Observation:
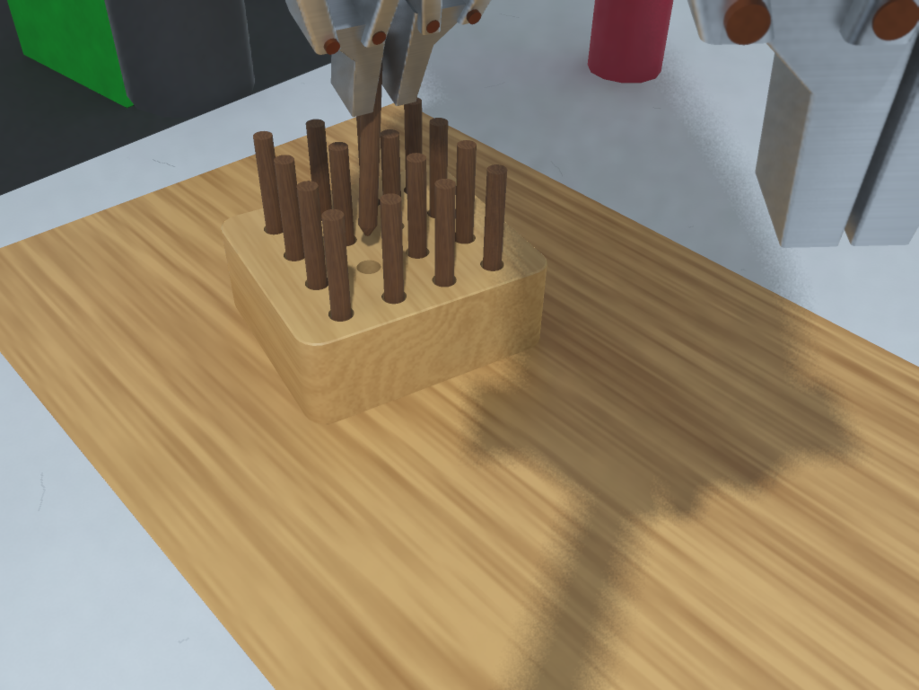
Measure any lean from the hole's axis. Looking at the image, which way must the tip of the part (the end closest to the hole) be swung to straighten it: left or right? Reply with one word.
right
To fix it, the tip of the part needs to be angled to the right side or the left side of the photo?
It needs to be angled to the right side.
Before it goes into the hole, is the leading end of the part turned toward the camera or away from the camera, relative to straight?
toward
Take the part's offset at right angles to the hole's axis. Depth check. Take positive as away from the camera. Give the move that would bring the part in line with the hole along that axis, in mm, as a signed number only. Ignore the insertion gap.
-9.2
